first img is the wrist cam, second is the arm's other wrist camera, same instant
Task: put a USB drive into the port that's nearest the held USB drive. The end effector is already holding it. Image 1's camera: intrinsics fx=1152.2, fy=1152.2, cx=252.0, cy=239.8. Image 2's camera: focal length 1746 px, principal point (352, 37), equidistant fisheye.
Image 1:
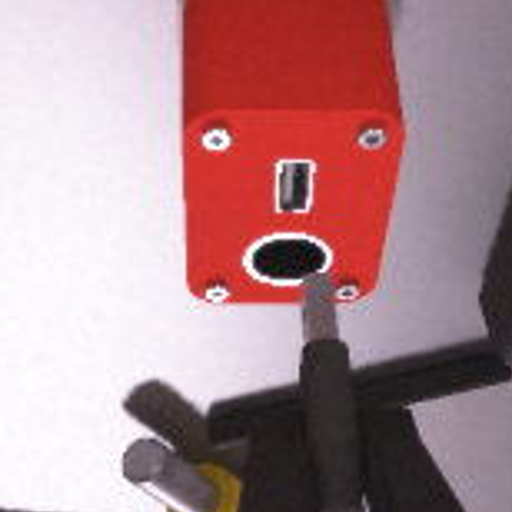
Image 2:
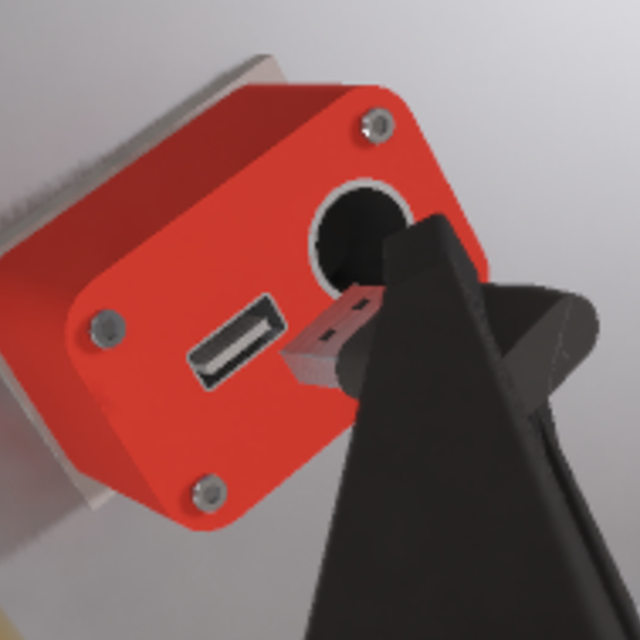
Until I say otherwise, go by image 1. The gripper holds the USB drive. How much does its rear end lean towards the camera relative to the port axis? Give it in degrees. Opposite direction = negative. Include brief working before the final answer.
If it were straight, the USB drive would be seen about 56° from end-on
It's seen about 60° from end-on
Its rear end leans 60 - 56 = 4° further from the camera, so its leading end points nearer to the camera
Answer: -4
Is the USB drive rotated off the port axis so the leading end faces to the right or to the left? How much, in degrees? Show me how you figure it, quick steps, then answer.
Leading end at (315, 291)
30 mm back along its center line: (334, 473)
If it were straight, that would be at (328, 467)
The difference has a component of 6.3 px to the right
At about 7.03 px/mm, that's 6.3 / 7.03 = 0.9 mm
Its rear end leans asin(0.9 / 30) = 2° that way, so its leading end points to the left
Answer: left, 2°
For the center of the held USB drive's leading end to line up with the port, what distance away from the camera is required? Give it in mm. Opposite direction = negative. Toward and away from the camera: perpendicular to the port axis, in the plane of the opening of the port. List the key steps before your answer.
Image 1: leading end at (315, 291), port at (294, 186)
Image 2: leading end at (325, 333), port at (237, 341)
Let g be the gap along the axis, d the offset away from image 1's camera, and s the offset to the right in image 1
s ≈ 2.3 mm
In image 1 it looks 16.7 mm out along the axis: 0.78 g + 0.63 d = 16.7
In image 2 it looks -3.5 mm across the axis (down is positive): -0.83 d - 0.56 s = -3.5
Solving: g = 19.3 mm, d = 2.7 mm
Answer: -2.7
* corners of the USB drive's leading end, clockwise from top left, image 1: (302, 273), (332, 271), (328, 309), (300, 311)
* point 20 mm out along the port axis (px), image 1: (300, 286)
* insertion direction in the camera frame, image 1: [-0.03, -0.80, 0.60]
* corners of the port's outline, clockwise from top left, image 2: (187, 355), (266, 294), (286, 328), (207, 389)
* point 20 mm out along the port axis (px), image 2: (323, 366)
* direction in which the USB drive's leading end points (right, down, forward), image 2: [-0.56, 0.08, 0.83]
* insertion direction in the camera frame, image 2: [-0.52, 0.02, 0.85]
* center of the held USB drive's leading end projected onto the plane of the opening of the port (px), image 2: (242, 312)
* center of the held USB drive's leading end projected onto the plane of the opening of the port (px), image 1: (309, 195)
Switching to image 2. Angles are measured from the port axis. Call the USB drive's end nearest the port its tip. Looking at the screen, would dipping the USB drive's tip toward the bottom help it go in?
No
